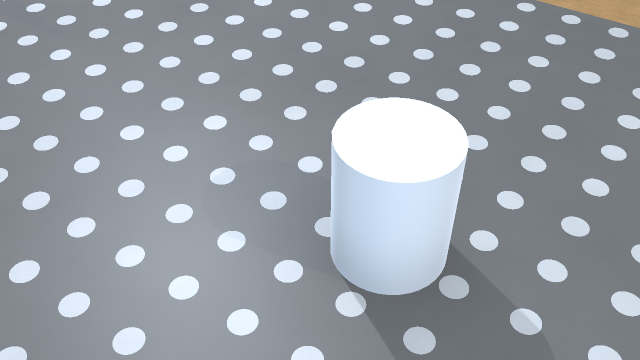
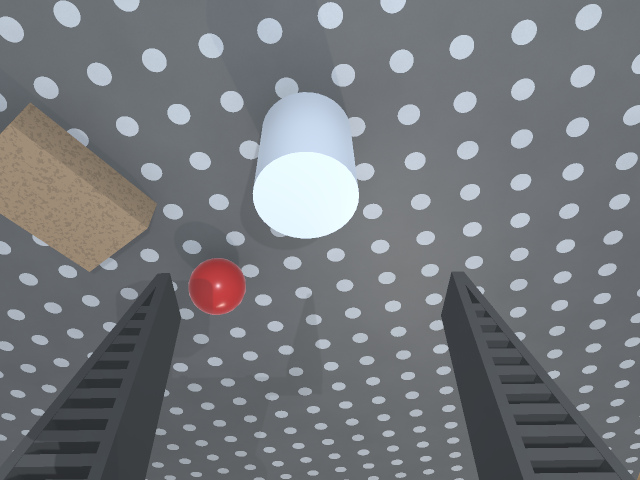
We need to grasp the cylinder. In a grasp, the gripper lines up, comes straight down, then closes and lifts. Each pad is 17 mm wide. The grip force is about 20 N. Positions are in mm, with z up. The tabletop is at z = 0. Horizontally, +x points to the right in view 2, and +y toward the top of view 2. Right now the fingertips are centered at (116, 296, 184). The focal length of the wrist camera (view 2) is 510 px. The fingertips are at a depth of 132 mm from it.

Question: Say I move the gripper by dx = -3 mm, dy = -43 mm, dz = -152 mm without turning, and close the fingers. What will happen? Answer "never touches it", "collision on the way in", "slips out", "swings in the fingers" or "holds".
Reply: holds
